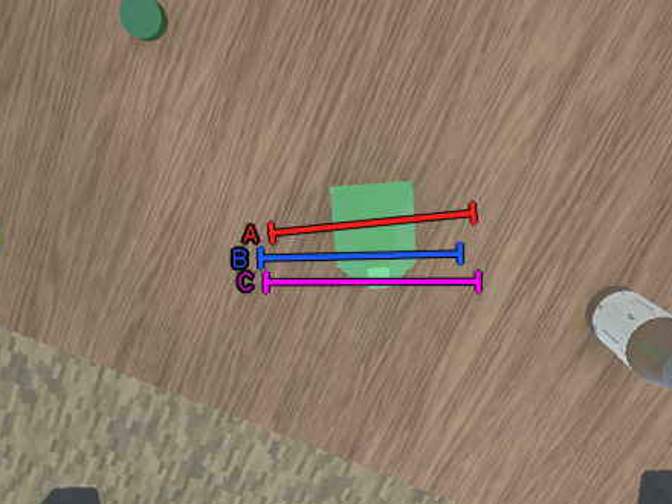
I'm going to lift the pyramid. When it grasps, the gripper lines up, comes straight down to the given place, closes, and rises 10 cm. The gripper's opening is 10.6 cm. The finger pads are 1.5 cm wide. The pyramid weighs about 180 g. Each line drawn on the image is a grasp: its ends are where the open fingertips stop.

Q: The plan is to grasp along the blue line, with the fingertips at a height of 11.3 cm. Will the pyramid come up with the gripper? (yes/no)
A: yes
